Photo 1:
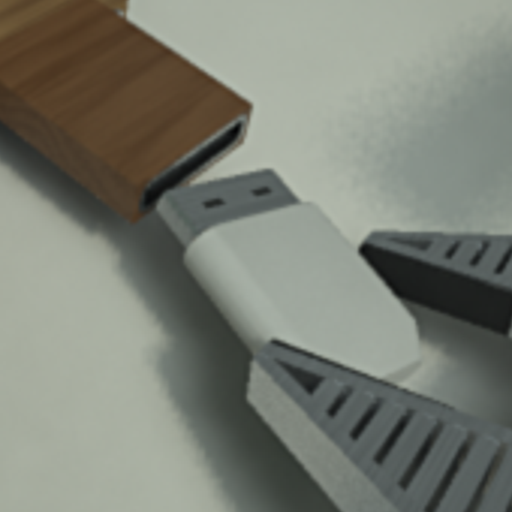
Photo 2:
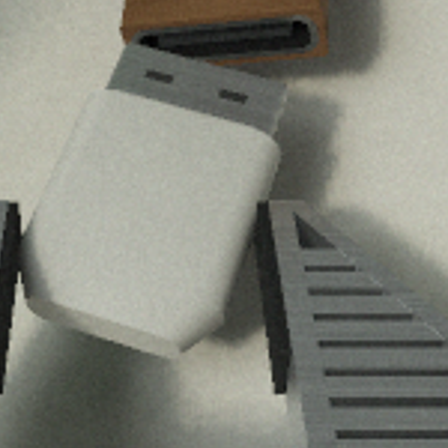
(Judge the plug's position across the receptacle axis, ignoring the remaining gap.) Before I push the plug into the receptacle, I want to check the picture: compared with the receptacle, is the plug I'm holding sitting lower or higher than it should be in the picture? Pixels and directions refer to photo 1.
lower
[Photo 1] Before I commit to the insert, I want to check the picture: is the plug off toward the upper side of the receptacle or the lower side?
It's off toward the lower side in the picture.
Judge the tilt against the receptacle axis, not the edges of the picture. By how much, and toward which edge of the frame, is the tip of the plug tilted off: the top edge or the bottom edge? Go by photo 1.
13° toward the top edge
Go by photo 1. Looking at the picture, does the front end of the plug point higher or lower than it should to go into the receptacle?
higher
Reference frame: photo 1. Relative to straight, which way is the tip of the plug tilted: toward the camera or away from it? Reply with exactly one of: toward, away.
away
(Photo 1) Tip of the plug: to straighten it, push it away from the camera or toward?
Toward
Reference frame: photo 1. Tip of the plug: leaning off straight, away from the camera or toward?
Away
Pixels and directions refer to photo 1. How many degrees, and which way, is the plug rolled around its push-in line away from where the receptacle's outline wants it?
13° clockwise.
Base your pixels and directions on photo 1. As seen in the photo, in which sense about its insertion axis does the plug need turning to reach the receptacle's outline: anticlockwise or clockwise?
anticlockwise
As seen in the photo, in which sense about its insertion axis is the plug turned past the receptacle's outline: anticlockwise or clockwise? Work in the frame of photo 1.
clockwise
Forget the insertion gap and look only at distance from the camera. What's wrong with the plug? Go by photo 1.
Too close to the camera.
